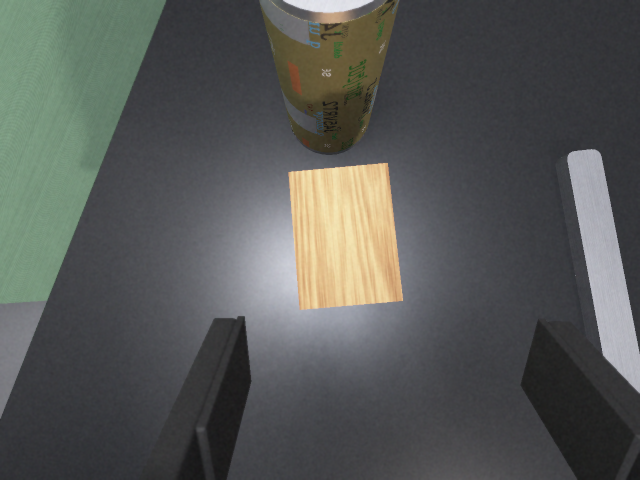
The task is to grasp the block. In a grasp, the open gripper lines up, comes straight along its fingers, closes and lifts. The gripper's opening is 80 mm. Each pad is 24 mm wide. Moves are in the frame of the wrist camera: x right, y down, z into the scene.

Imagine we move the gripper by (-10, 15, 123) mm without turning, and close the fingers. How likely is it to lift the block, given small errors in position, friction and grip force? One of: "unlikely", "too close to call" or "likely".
unlikely

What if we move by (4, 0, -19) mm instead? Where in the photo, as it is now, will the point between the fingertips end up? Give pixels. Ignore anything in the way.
(416, 373)

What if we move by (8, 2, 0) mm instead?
(413, 356)

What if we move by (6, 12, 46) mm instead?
(380, 348)
